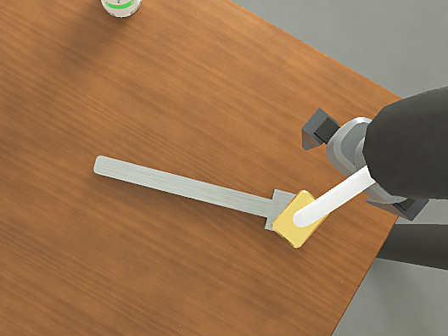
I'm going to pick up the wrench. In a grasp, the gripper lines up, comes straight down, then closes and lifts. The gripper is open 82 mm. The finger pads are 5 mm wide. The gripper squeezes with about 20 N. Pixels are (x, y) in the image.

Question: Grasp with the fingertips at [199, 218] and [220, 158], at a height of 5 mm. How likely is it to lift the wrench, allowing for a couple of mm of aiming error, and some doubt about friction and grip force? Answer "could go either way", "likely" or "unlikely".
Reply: likely
